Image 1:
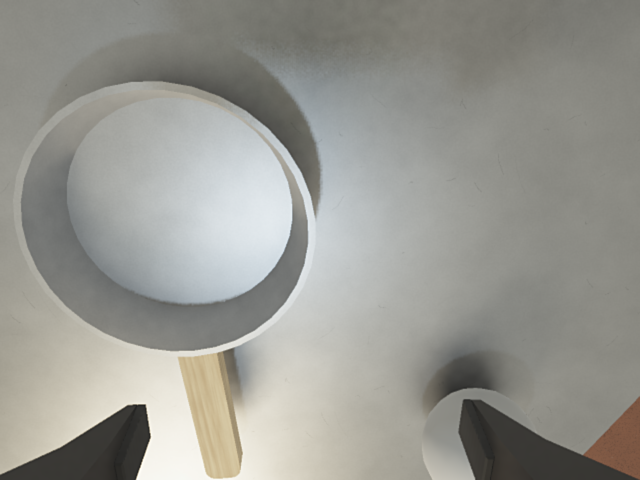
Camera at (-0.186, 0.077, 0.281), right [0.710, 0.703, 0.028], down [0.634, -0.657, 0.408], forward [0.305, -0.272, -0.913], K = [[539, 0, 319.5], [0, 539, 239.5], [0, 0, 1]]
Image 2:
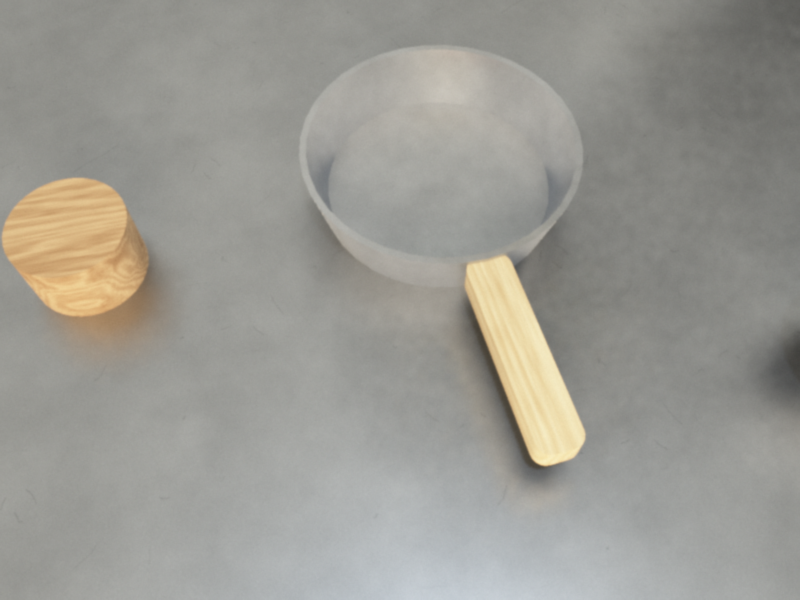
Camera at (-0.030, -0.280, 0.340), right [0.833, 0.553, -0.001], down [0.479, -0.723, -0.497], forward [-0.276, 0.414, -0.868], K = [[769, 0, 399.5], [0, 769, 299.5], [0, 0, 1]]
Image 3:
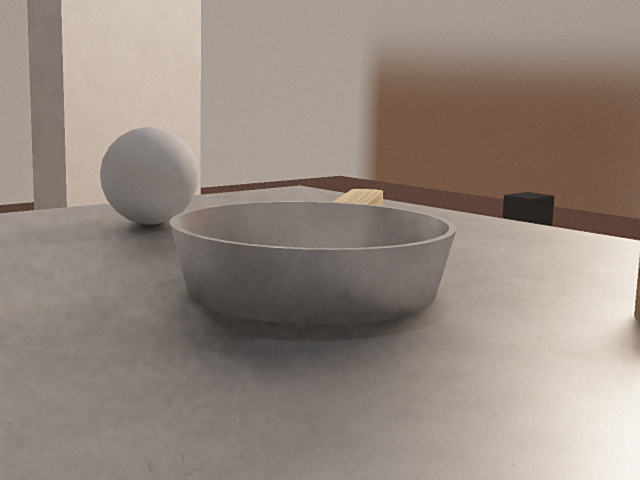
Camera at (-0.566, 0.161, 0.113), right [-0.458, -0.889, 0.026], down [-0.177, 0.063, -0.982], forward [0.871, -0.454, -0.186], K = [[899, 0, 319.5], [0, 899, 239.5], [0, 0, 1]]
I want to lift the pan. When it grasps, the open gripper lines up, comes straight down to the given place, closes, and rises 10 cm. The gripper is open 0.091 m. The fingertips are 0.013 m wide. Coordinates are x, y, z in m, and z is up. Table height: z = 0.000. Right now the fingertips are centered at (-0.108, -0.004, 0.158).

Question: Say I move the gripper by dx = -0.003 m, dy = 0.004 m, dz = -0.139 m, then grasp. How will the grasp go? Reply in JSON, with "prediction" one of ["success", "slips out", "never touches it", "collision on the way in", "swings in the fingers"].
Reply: {"prediction": "swings in the fingers"}

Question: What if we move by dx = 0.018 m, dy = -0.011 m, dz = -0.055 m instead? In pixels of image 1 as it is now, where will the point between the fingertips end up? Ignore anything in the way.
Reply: (319, 360)

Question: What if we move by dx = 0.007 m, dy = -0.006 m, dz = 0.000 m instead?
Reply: (308, 440)

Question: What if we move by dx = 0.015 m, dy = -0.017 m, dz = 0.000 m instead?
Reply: (303, 475)
